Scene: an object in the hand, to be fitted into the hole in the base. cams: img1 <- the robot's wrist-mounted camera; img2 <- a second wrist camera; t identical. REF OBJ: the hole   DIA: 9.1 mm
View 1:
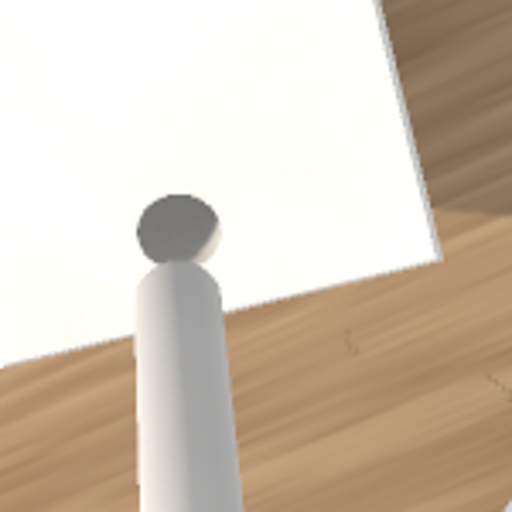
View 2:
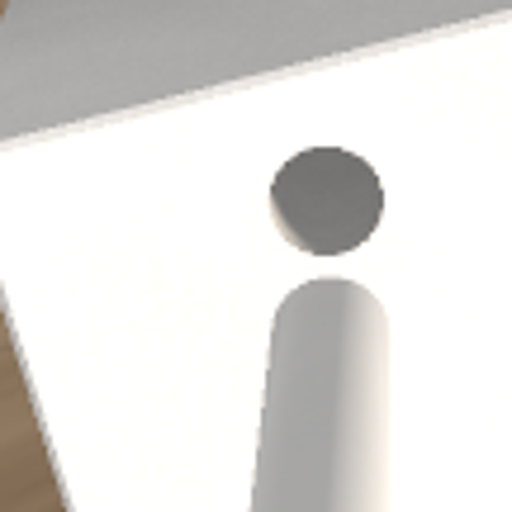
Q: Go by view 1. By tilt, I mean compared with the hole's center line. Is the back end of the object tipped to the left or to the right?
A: right
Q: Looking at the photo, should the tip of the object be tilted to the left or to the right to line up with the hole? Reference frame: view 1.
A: To the right.
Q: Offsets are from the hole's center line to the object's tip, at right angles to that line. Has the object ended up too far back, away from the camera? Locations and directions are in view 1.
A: No
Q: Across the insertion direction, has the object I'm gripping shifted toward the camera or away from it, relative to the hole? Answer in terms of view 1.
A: It has shifted toward the camera.
